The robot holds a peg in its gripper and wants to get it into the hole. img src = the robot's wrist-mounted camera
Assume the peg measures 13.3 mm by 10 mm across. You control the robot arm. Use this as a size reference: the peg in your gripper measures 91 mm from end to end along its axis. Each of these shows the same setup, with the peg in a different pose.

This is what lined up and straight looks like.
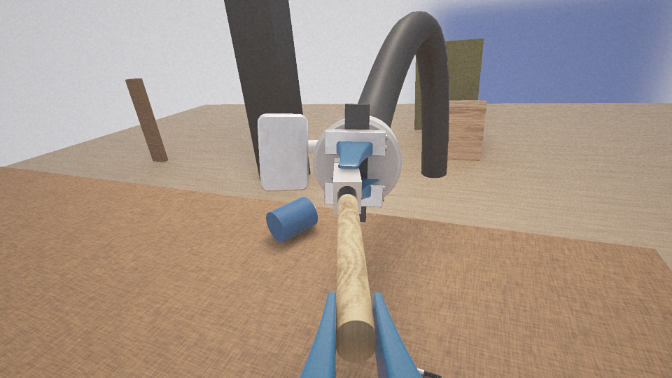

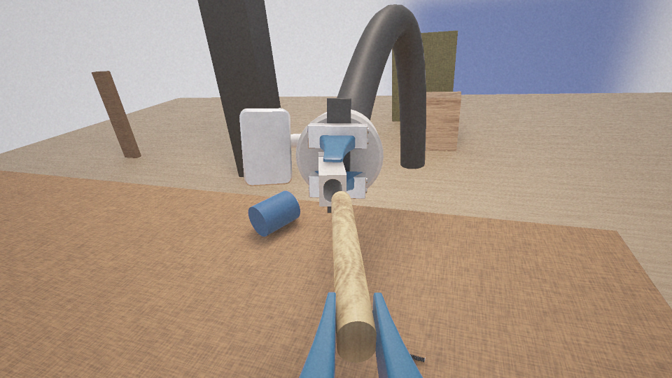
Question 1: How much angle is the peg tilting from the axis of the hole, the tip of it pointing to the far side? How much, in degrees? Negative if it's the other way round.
0
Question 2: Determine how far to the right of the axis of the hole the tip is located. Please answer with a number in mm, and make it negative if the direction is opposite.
3.4
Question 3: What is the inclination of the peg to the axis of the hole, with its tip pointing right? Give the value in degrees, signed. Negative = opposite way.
2
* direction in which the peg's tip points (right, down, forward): [-0.03, -0.34, 0.94]

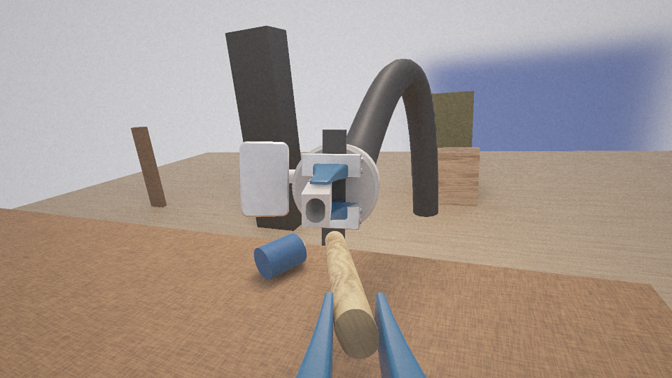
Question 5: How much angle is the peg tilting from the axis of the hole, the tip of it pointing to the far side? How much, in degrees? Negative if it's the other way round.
6
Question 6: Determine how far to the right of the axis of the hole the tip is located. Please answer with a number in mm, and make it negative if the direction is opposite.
13.3
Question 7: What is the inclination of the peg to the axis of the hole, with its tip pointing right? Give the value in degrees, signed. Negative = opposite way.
-3
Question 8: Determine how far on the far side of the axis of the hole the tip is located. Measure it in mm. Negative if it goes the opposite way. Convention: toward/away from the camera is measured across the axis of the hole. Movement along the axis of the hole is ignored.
12.7
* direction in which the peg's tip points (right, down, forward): [-0.06, -0.08, 0.99]

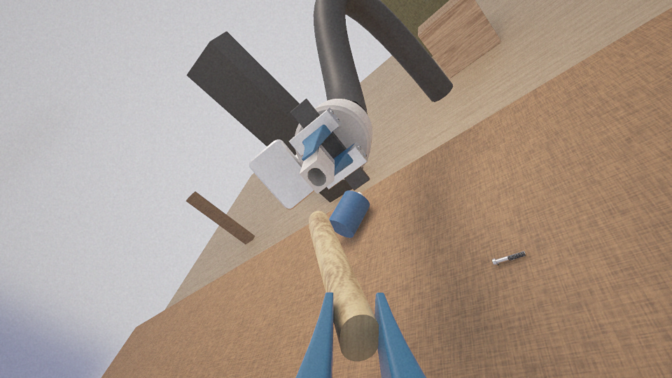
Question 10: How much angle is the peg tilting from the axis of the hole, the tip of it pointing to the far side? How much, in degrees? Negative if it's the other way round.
8
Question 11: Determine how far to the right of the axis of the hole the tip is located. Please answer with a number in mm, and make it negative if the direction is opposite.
4.6
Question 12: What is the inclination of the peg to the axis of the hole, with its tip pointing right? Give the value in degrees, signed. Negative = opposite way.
-8
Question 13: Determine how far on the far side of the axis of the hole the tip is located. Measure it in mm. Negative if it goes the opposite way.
4.6
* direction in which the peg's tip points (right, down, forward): [-0.16, -0.22, 0.96]

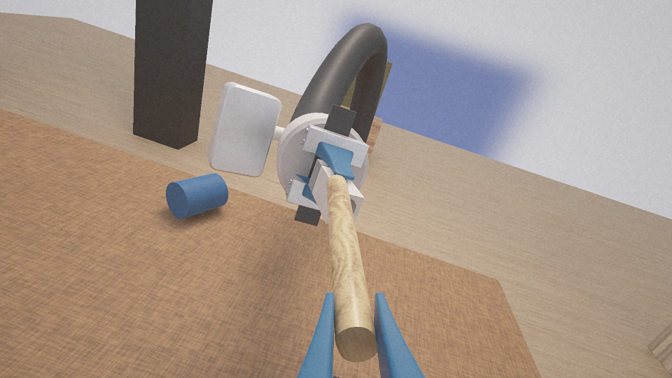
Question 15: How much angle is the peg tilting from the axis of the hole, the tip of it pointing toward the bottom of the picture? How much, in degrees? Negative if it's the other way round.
-3
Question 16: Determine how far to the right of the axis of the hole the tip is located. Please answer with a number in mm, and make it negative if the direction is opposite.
-4.5
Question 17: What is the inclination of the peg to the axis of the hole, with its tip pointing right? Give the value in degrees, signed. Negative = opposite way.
11
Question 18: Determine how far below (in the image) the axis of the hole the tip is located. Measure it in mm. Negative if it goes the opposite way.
-14.5
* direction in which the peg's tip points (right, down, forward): [-0.05, -0.45, 0.89]

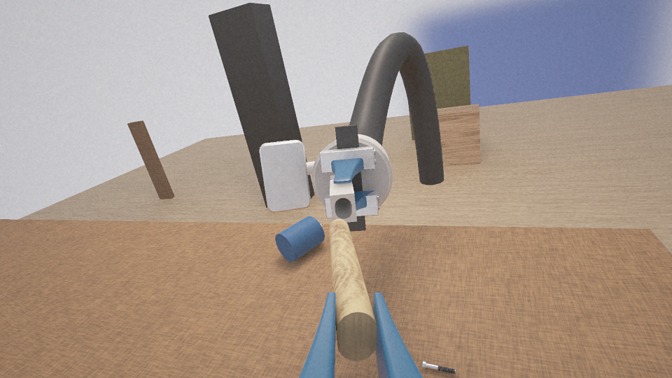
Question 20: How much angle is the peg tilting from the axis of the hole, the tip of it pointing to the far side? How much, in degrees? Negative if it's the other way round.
6
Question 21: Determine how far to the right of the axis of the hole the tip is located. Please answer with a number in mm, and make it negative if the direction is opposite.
-3.4
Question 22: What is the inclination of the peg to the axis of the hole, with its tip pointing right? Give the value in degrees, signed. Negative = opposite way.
-2
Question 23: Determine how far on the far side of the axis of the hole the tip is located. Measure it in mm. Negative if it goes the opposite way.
-0.6
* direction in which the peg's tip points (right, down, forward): [-0.04, -0.16, 0.99]

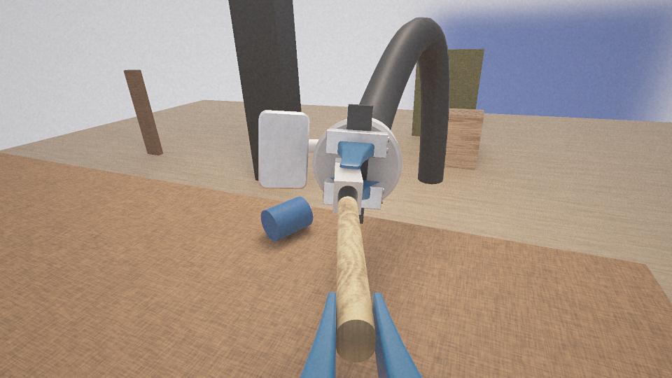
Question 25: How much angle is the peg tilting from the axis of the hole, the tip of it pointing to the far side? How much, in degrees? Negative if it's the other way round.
0
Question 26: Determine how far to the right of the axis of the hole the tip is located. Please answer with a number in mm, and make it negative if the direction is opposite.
-0.4
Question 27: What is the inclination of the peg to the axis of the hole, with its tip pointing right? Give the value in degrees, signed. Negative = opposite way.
0
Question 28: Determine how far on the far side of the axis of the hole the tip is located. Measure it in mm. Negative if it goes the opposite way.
1.9
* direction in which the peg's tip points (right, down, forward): [0.01, -0.31, 0.95]

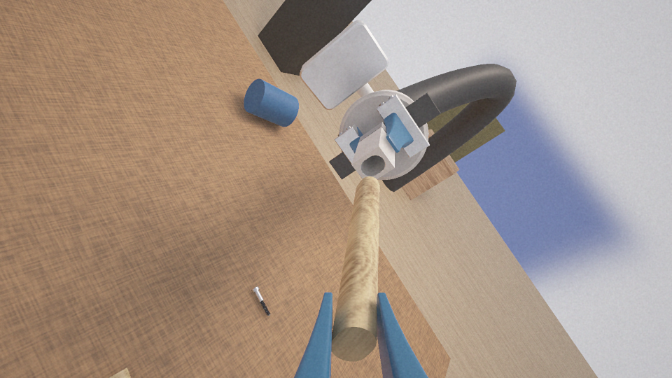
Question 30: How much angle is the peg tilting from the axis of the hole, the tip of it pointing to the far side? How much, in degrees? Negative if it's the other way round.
0
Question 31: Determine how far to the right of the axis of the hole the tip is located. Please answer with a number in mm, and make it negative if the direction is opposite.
-0.8
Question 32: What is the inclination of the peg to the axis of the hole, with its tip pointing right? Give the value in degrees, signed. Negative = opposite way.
-2
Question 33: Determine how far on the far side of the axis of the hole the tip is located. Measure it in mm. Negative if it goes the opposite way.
2.6
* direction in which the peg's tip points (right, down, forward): [0.13, -0.44, 0.89]
